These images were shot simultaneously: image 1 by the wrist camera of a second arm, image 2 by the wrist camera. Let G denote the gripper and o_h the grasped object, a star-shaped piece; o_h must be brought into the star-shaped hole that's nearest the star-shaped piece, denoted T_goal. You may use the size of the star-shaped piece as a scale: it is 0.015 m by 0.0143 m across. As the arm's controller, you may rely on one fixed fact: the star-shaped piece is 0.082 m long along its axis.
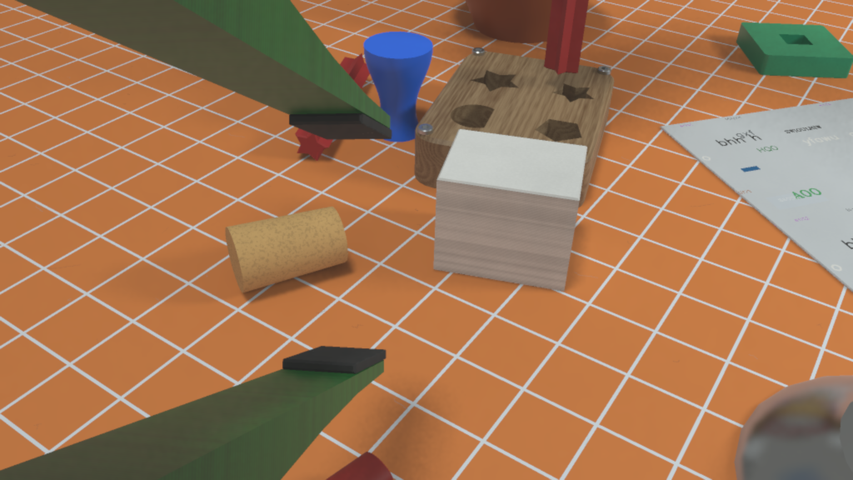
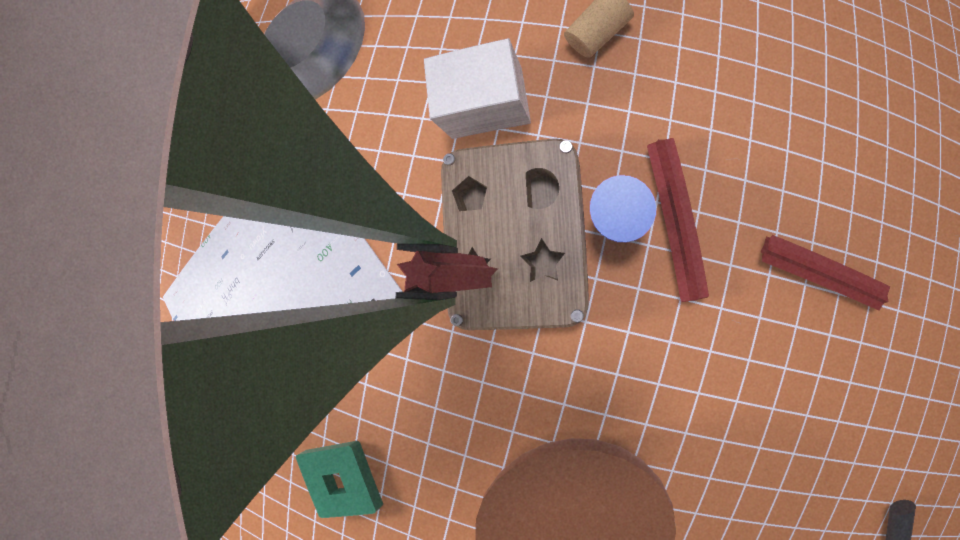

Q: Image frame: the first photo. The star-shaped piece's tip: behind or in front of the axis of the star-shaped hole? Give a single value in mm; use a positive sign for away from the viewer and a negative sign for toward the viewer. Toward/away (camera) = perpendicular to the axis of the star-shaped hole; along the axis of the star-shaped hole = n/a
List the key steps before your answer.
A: The first photo: tip at (562, 68), star-shaped hole at (573, 92)
The second photo: tip at (483, 273), star-shaped hole at (473, 266)
Let g be the gap along the axis, d the offset away from the first photo's camera, and s the offset to the right in the first photo
s ≈ -6.5 mm
In the first photo it looks 9.5 mm out along the axis: 0.91 g + 0.42 d = 9.5
In the second photo it looks 3.1 mm across the axis (down is positive): 0.97 d + 0.23 s = 3.1
Solving: g = 8.3 mm, d = 4.7 mm
So: 4.7

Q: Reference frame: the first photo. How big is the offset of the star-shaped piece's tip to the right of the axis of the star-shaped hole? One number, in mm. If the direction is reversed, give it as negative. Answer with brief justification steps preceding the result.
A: Tip at (562, 68), star-shaped hole at (573, 92)
Gap along the axis ≈ 8.3 mm
Pushed straight in, it lands at (559, 86)
Its miss has a component of 15.1 px to the left
Scale that way ≈ 2.31 px/mm
Offset = 15.1 / 2.31 = 6.5 mm
So: -6.5

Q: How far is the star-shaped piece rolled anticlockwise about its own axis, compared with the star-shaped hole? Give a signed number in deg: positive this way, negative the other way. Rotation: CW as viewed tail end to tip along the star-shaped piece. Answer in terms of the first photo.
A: -4

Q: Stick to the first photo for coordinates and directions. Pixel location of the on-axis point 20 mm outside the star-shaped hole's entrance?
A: (580, 49)

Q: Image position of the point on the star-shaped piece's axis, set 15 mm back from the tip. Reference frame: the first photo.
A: (566, 35)

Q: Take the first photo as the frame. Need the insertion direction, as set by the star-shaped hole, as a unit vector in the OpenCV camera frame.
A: [-0.02, 0.80, 0.60]

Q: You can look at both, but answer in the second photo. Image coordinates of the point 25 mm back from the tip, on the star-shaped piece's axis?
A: (468, 273)

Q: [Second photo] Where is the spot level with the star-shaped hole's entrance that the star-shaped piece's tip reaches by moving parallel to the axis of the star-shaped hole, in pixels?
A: (487, 273)

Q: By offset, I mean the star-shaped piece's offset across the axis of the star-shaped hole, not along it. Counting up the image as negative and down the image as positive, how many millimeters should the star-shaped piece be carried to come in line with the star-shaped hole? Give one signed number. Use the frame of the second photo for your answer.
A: -3.7 mm

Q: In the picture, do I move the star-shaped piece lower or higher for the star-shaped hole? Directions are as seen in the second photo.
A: Move it higher in the picture.
